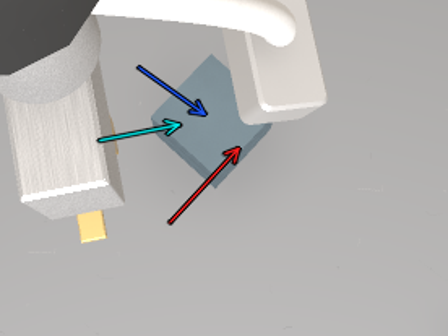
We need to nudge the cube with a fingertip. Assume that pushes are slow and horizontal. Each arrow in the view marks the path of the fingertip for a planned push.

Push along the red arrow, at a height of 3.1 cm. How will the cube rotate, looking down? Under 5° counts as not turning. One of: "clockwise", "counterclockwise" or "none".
counterclockwise
